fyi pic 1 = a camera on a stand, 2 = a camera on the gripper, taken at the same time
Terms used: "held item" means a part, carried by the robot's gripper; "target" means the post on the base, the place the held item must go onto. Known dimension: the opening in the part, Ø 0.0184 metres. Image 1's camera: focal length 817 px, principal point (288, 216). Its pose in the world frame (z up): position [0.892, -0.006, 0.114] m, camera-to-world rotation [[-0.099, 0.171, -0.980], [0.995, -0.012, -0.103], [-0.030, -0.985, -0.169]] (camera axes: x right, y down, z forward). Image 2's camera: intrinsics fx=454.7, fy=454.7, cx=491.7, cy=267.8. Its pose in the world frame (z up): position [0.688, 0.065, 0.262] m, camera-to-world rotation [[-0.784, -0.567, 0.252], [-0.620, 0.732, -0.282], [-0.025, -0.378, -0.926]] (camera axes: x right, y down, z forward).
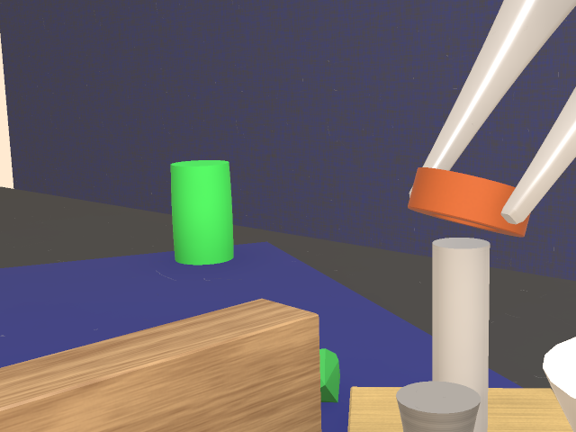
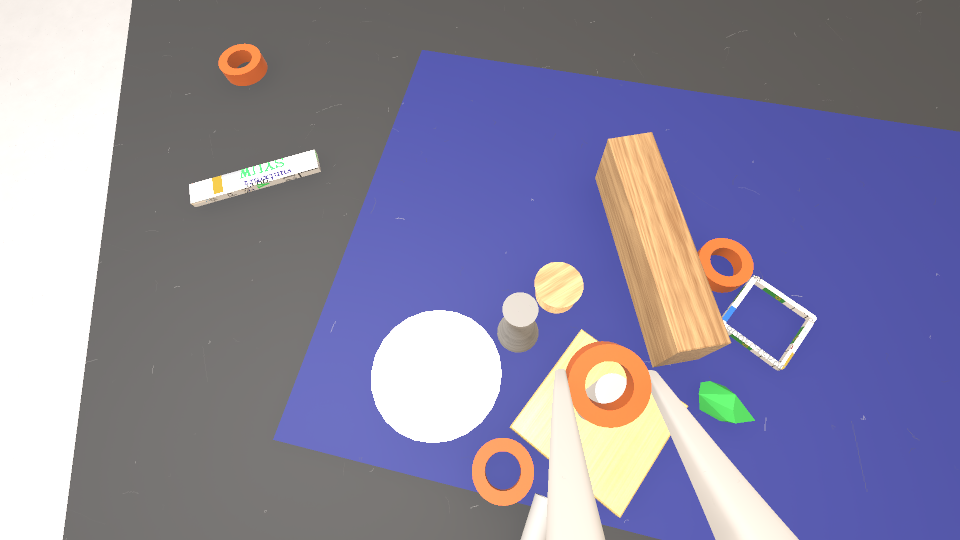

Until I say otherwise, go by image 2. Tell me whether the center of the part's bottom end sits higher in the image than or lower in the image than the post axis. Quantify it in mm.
3.8 mm higher
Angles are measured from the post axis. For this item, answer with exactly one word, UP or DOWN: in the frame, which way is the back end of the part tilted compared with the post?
DOWN
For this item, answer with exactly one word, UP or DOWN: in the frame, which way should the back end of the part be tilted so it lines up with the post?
UP
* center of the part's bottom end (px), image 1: (464, 222)
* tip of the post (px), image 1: (460, 243)
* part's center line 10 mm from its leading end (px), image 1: (474, 186)
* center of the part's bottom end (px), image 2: (603, 380)
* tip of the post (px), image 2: (613, 392)
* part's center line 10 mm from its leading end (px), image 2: (609, 385)
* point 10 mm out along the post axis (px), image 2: (619, 389)
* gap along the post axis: 6.9 mm
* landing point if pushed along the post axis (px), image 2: (600, 382)
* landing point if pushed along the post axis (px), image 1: (464, 247)
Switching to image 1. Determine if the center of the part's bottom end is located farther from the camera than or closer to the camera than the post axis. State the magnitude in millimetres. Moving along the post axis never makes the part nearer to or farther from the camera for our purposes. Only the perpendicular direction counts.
6.5 mm closer
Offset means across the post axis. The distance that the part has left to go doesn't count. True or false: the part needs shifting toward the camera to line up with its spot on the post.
False
